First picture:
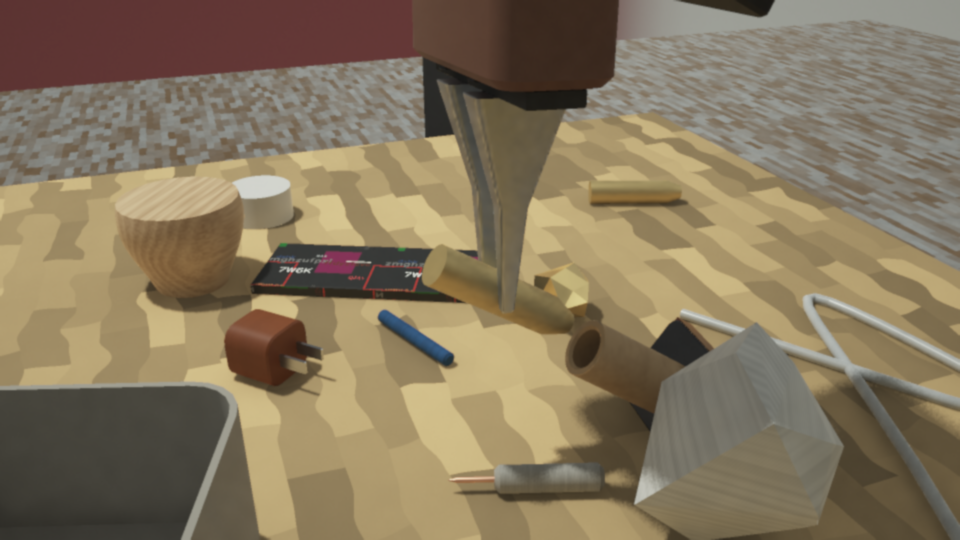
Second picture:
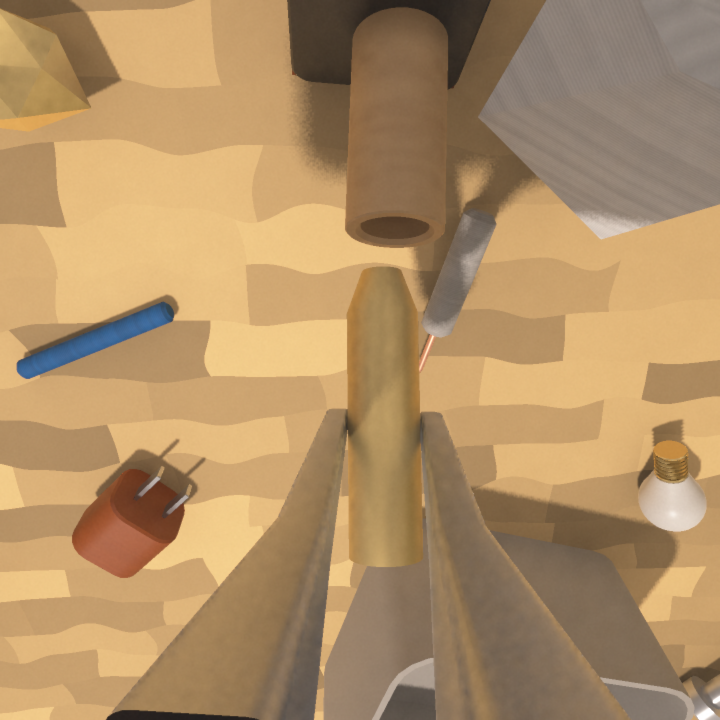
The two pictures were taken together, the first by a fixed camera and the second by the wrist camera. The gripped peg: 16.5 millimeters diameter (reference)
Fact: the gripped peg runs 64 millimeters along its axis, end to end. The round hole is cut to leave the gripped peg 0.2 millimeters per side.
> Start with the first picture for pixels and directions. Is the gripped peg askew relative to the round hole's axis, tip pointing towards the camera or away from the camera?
away
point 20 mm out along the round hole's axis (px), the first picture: [546, 328]
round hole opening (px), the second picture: [394, 231]
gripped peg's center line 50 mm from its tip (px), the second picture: [384, 490]
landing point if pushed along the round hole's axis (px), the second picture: [383, 223]
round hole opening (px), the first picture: [584, 347]
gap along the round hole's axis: 11.6 mm
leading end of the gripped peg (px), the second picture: [381, 271]
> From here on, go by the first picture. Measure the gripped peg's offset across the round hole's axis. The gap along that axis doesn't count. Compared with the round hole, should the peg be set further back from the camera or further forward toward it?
Further forward
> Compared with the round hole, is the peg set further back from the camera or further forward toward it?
Further back
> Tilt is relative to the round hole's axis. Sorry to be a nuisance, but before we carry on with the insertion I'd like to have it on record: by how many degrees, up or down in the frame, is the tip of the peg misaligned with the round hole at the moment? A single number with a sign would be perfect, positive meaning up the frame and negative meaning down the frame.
+3°
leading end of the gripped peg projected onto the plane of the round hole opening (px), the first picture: [587, 334]
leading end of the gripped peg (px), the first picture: [566, 323]
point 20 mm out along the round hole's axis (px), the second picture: [392, 312]
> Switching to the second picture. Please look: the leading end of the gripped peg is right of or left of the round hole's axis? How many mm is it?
left, 2.8 mm
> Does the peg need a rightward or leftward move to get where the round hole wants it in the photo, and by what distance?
Rightward, 2.8 mm
